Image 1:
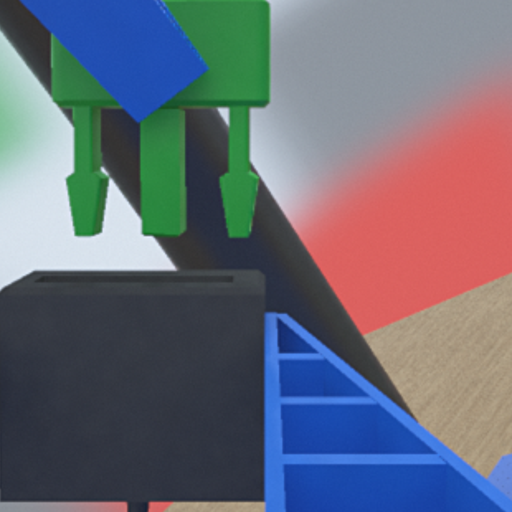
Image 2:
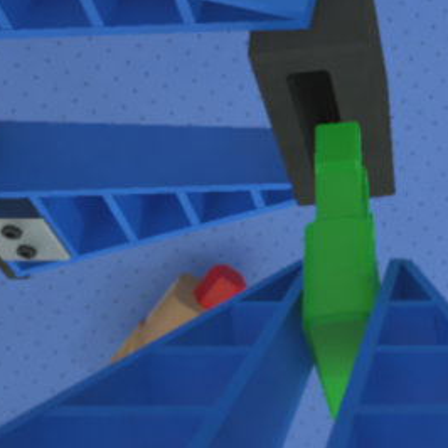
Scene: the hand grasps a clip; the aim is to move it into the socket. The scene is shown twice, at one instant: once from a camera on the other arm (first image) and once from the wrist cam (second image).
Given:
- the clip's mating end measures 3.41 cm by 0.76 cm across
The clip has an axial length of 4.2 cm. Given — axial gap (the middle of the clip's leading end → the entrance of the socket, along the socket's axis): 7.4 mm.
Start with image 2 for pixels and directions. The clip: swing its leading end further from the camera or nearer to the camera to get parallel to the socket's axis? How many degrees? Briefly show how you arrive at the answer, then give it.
If it were straight, the clip would be seen about 51° from end-on
It's seen about 51° from end-on
Its back end leans 51 - 51 = 0°
Answer: 0 degrees
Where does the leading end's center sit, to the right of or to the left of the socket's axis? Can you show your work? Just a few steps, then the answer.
Leading end at (347, 177), socket at (323, 135)
Gap along the axis ≈ 7.4 mm
Pushed straight in, it lands at (346, 147)
Its miss has a component of 22.7 px to the right
Scale that way ≈ 5.18 px/mm
Offset = 22.7 / 5.18 = 4.4 mm
Answer: right
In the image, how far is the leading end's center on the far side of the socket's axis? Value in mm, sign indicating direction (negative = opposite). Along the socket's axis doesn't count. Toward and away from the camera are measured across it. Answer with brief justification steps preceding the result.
Image 2: leading end at (347, 177), socket at (323, 135)
Image 1: leading end at (164, 234), socket at (136, 279)
Let g be the gap along the axis, d the offset away from image 2's camera, and s the offset to the right in image 2
s ≈ 4.4 mm
In image 2 it looks 8.1 mm out along the axis: 0.74 g + 0.67 d - 0.01 s = 8.1
In image 1 it looks 5.0 mm across the axis (right is positive): 0.95 d + 0.3 s = 5.0
Solving: g = 7.5 mm, d = 3.9 mm
Answer: 3.9
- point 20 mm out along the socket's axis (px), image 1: (135, 165)
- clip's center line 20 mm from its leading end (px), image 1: (163, 123)
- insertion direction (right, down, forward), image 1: [0.00, 1.00, 0.06]
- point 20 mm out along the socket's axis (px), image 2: (323, 218)
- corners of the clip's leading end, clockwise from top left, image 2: (315, 125), (358, 121), (374, 222), (337, 225)
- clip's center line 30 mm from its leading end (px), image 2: (350, 315)
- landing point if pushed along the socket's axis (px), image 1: (164, 275)
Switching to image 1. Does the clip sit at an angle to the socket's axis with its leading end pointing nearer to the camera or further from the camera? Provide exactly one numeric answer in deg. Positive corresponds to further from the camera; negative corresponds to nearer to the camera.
0
